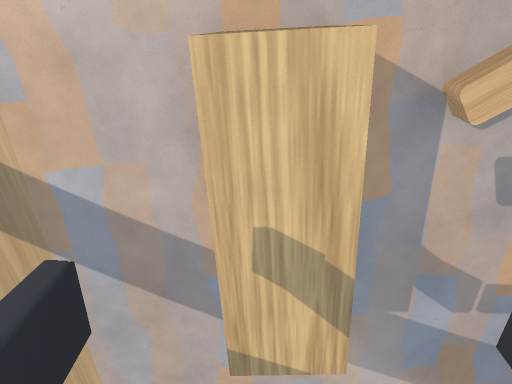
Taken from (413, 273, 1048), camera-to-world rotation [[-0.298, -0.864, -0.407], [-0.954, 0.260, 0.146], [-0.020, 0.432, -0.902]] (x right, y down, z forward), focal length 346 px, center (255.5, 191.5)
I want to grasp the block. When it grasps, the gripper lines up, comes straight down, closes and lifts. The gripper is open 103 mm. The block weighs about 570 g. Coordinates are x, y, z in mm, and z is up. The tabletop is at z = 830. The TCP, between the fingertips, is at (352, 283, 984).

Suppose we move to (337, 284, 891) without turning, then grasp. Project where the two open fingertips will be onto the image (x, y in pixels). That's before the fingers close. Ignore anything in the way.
(183, 188) and (388, 195)

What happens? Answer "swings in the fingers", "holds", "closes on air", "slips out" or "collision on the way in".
holds

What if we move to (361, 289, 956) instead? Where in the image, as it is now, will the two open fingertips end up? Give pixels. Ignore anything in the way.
(95, 215) and (431, 226)

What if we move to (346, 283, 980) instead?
(103, 304) and (499, 318)
